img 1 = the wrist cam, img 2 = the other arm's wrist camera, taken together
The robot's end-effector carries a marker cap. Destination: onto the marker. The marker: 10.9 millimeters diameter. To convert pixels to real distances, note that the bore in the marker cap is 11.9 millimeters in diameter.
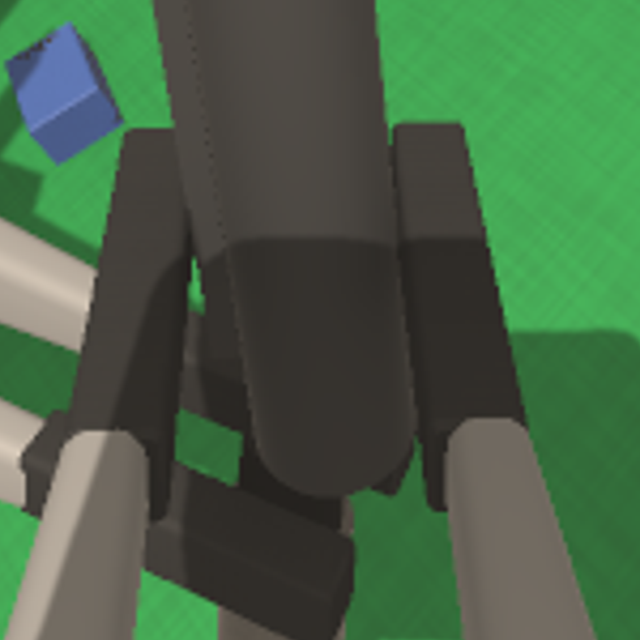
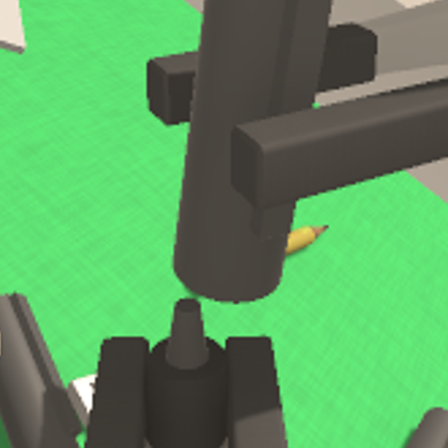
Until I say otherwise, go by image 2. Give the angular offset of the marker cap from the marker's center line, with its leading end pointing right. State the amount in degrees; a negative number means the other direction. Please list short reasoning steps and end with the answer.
Leading end at [226, 268]
30 mm back along its center line: [258, 61]
If it were straight, that would be at [231, 50]
The difference has a component of 25.7 px right
At about 8.19 px/mm, that's 25.7 / 8.19 = 3.1 mm
Its rear end leans asin(3.1 / 30) = 6° that way, so its leading end points left
=> -6
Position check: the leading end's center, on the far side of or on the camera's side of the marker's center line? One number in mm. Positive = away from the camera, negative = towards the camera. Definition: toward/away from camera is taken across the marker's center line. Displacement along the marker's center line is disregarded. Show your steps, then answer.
Image 2: leading end at [226, 268], marker at [187, 304]
Image 1: leading end at [335, 422], marker at [297, 368]
Let g be the gap along the axis, d the offset away from image 2's camera, and s the offset to the right in image 2
s ≈ 5.0 mm
In image 2 it looks 4.5 mm out along the axis: 0.85 g + 0.53 d - 0.01 s = 4.5
In image 1 it looks 3.7 mm across the axis (right is positive): 0.92 d - 0.4 s = 3.7
Solving: g = 1.5 mm, d = 6.2 mm
=> 6.2
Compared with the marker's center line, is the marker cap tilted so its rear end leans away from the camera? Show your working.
If it were straight, the marker cap would be seen about 60° from end-on
It's seen about 54° from end-on
Its rear end leans 60 - 54 = 6° towards the camera, so its leading end points away from the camera
=> No
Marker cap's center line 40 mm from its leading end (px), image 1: [288, 57]
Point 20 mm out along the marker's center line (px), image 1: [307, 196]
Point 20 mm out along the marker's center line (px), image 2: [188, 156]
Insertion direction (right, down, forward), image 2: [-0.02, 0.97, 0.25]
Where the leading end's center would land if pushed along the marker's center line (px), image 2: [226, 278]
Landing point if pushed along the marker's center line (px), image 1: [334, 435]
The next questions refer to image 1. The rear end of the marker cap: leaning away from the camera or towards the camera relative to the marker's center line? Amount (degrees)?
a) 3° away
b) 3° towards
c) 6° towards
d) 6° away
b
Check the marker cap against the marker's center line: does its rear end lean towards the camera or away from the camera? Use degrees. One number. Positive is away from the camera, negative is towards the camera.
-3
